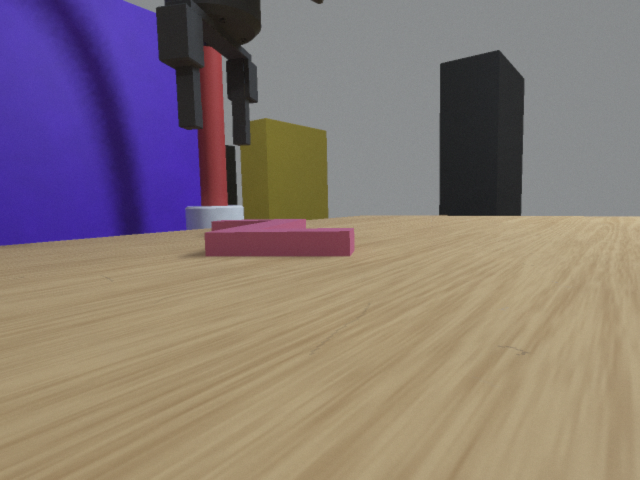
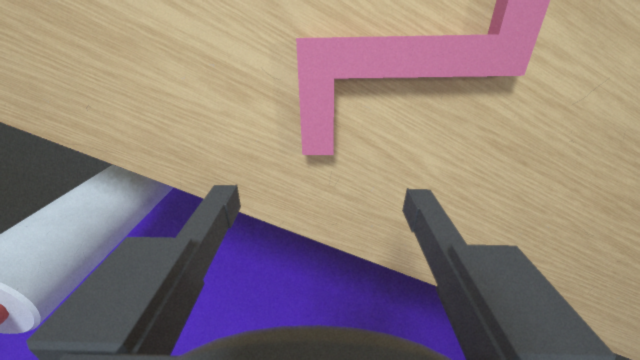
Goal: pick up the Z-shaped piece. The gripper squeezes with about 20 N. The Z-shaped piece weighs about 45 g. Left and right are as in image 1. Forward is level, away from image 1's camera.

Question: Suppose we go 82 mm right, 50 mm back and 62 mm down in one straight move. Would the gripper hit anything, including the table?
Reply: No.
